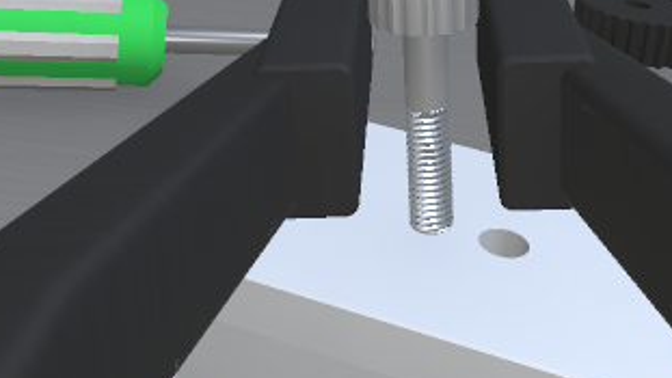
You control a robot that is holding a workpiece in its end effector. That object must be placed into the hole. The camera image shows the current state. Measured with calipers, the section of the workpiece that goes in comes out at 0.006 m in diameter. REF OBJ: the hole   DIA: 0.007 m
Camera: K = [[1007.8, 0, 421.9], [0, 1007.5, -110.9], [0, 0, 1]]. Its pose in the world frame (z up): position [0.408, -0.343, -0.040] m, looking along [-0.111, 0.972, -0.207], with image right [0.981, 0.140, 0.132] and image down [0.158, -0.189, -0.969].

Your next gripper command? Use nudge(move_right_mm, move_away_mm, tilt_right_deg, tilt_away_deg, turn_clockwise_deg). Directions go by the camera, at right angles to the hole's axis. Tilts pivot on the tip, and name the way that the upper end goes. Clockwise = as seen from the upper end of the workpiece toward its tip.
nudge(10.0, 1.7, 9, 2, 0)
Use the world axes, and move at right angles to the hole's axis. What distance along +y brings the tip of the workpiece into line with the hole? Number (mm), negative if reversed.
1.8
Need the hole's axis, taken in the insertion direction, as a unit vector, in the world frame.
[0.00, 0.00, -1.00]
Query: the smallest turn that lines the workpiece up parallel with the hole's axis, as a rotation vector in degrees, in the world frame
[-2, 9, 0]
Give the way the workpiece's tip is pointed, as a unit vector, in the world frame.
[0.16, 0.03, -0.99]
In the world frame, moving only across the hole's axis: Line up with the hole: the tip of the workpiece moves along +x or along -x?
+x
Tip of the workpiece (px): (431, 223)
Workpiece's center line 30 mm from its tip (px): (424, 11)
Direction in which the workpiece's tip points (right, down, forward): [0.03, 0.98, 0.22]
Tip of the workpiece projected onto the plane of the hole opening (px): (429, 235)
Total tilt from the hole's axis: 9.5 degrees
